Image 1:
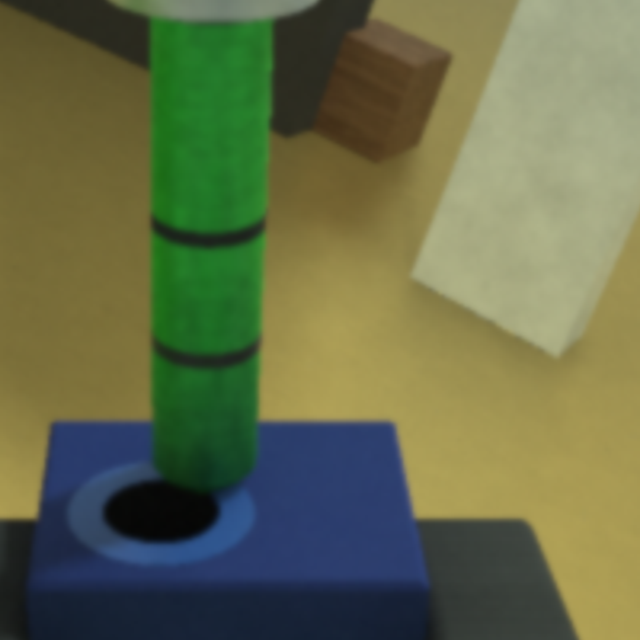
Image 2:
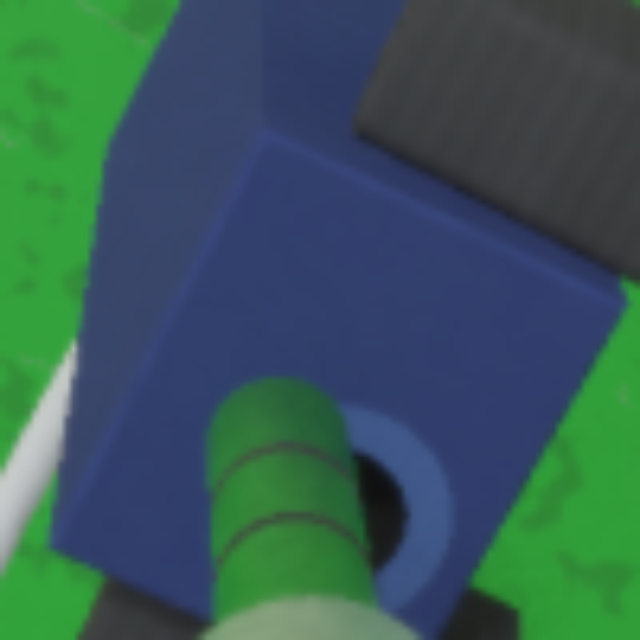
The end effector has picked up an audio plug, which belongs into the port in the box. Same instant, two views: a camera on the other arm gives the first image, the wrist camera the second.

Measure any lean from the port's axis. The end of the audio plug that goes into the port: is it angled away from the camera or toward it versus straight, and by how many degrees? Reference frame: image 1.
Away from the camera, 1.5°
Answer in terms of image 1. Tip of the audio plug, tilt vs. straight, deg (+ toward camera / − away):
-1.5°
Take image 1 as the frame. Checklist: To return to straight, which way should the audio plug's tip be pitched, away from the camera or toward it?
The tip should be pitched 1.5° toward the camera.
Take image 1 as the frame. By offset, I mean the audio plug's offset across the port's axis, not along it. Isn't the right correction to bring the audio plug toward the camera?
Yes
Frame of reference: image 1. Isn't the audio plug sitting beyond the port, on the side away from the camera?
Yes
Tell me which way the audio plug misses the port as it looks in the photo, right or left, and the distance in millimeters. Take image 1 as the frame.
Right, 2.5 millimeters
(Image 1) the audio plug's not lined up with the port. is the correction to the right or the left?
to the left
